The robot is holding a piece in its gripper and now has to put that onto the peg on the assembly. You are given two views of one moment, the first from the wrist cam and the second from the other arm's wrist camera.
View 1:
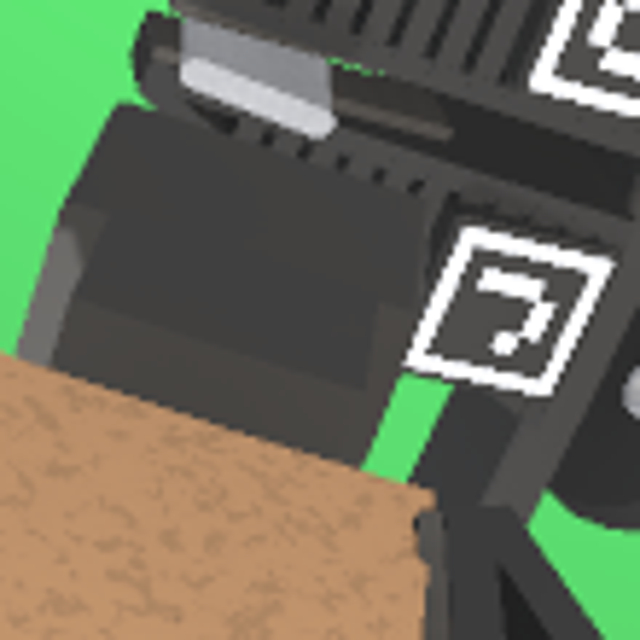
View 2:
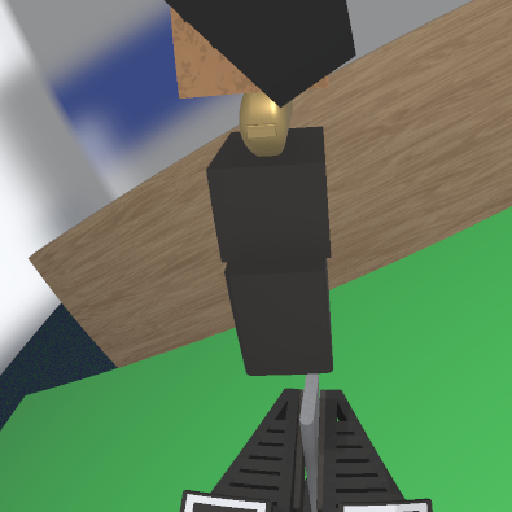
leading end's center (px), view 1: [249, 226]
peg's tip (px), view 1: [257, 98]
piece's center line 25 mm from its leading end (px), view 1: [199, 388]
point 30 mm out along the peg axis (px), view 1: [260, 250]
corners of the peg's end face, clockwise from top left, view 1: [189, 54], [337, 114], [324, 141], [176, 82]
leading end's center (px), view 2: [291, 326]
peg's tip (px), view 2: [309, 397]
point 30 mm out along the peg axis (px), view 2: [301, 290]
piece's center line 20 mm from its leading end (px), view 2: [279, 223]
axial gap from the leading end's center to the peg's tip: 22 mm
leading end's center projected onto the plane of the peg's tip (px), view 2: [299, 396]
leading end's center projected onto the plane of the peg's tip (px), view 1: [248, 120]
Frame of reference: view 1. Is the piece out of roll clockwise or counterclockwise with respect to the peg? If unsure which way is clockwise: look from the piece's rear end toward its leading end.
counterclockwise
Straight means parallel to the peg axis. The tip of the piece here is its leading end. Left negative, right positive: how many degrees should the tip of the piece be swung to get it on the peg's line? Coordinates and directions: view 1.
-7.3°
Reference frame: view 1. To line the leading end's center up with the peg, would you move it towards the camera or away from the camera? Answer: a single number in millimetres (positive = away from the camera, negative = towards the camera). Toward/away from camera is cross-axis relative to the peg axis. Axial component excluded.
-2
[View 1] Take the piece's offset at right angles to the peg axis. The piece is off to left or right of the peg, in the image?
Left
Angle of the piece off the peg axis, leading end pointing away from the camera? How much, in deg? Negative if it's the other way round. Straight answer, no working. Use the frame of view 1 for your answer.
-0.2
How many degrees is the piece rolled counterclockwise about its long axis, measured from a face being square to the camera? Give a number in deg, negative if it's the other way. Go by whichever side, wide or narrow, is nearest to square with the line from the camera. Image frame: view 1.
-2.1
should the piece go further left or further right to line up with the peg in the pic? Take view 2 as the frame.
further right
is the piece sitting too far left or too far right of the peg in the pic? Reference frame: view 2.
too far left
